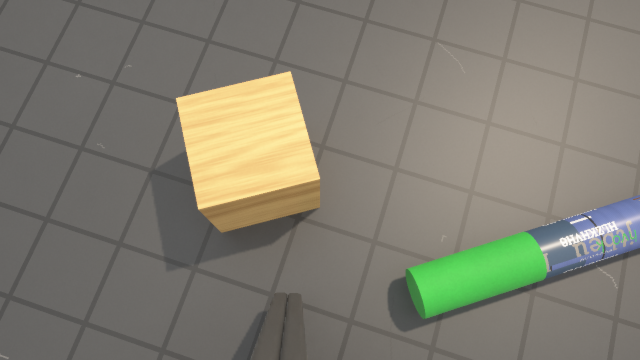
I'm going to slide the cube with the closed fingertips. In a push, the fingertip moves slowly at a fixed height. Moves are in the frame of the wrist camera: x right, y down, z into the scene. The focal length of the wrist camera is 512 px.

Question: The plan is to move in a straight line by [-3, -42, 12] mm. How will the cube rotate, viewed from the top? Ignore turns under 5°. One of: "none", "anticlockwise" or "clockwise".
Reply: anticlockwise
